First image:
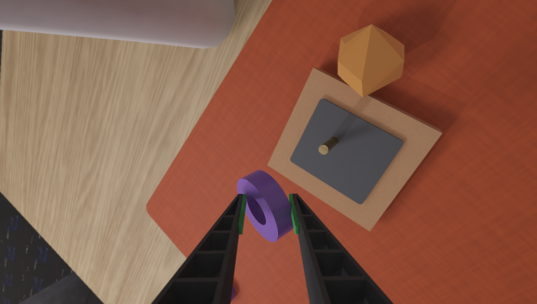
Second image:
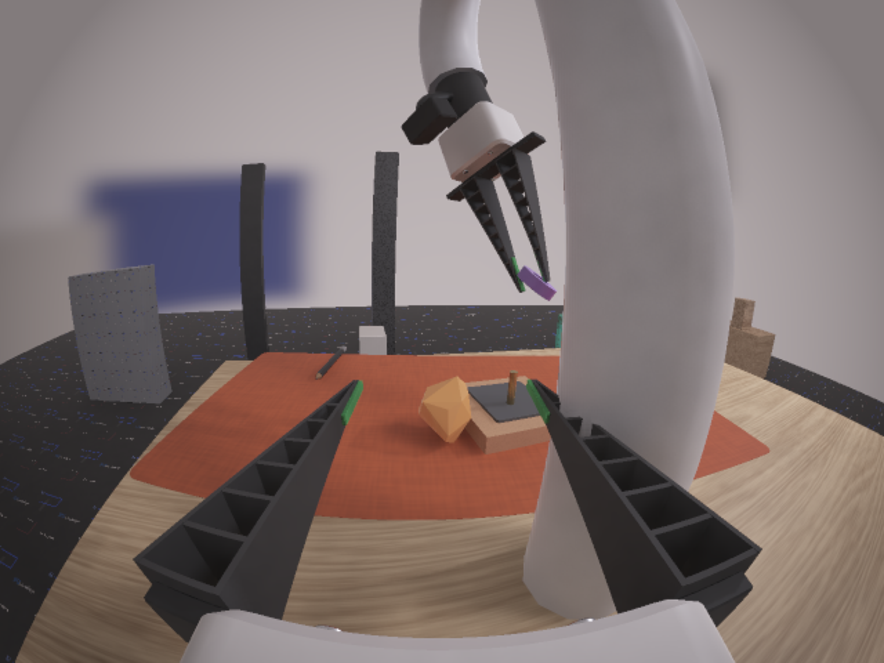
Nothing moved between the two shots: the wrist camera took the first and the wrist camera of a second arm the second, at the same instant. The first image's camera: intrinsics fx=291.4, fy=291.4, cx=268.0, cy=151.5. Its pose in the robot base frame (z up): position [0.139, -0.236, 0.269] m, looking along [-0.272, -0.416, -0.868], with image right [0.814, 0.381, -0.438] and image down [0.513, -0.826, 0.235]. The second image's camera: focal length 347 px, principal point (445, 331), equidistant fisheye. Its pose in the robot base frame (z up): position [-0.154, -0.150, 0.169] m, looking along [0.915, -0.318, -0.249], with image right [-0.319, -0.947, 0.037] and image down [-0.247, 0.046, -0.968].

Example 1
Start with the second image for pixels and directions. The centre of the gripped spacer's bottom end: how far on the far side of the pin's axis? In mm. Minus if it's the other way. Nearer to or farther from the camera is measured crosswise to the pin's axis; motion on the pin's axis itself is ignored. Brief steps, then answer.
The second image: leading end at (533, 287), pin at (513, 371)
The first image: leading end at (272, 200), pin at (323, 149)
Let g be the gap along the axis, d the offset away from the second image's camera, and s the offset to the right in the second image
s ≈ 11.0 mm
In the second image it looks 77.1 mm out along the axis: 0.94 g + 0.35 d - 0.01 s = 77.1
In the first image it looks 3.5 mm across the axis (down is positive): 0.98 d - 0.22 s = 3.5
Solving: g = 79.9 mm, d = 6.0 mm
Answer: +6.0
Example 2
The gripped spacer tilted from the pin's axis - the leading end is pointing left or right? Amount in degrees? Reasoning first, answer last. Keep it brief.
Leading end at (533, 287)
10 mm back along its center line: (540, 279)
If it were straight, that would be at (534, 276)
The difference has a component of 6.1 px right
At about 1.1 px/mm, that's 6.1 / 1.1 = 5.5 mm
Its rear end leans asin(5.5 / 10) = 33° that way, so its leading end points left
Answer: left, 33 degrees
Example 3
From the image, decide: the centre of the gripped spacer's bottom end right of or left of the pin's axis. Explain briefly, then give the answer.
Leading end at (533, 287), pin at (513, 371)
Gap along the axis ≈ 80.1 mm
Pushed straight on, it lands at (525, 370)
Its miss has a component of 11.4 px right
Scale that way ≈ 1.04 px/mm
Offset = 11.4 / 1.04 = 11.0 mm
Answer: right
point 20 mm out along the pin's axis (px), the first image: (315, 156)
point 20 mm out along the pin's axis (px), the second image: (515, 351)
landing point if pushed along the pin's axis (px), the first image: (315, 162)
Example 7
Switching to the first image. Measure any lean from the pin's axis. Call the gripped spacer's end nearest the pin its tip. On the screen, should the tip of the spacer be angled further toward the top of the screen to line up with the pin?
No
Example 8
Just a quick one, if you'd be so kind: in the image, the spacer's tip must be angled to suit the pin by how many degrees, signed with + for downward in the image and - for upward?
+16°
